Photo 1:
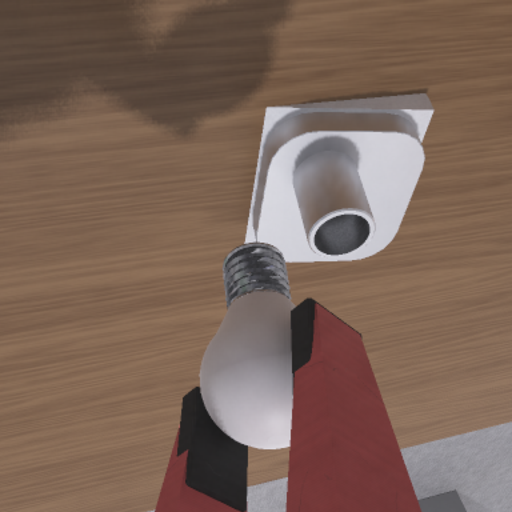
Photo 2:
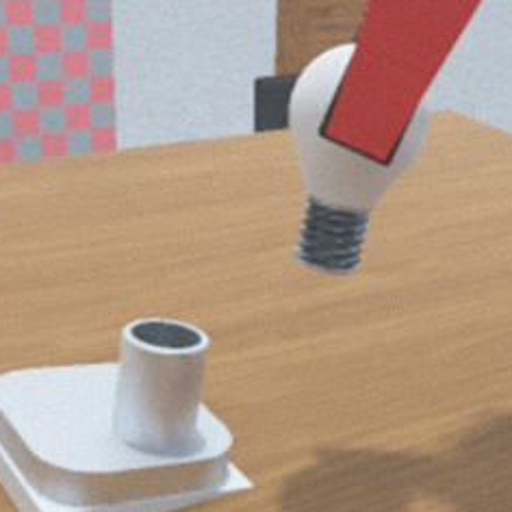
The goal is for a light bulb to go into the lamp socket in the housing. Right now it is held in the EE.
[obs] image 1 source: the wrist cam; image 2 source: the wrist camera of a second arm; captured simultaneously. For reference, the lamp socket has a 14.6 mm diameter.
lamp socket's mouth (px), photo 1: (342, 235)
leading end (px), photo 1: (253, 262)
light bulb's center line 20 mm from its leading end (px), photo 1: (263, 336)
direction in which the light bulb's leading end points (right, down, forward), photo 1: [-0.11, -0.85, 0.52]
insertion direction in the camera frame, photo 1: [-0.16, -0.85, 0.51]
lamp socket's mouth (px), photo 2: (166, 334)
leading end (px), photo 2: (324, 264)
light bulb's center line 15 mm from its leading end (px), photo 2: (341, 193)
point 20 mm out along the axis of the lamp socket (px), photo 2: (179, 241)
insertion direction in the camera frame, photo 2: [-0.18, 0.92, 0.35]
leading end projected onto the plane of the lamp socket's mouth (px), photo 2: (308, 349)
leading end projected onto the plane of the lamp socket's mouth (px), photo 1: (240, 201)
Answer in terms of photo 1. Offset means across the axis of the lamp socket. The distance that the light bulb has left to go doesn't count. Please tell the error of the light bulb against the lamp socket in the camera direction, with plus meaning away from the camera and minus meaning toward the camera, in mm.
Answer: -20.4 mm
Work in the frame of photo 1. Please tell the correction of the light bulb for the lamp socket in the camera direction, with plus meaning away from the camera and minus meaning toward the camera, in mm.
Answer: +20.4 mm
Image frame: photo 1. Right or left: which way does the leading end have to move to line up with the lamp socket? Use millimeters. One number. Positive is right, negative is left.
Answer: 21.7
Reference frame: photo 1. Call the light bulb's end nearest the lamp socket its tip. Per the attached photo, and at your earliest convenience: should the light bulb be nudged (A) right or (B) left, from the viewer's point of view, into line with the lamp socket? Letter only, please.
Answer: A
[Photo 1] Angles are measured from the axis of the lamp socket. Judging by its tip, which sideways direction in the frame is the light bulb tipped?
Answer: Right
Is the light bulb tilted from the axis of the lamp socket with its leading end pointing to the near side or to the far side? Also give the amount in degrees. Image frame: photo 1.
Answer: 1° to the far side
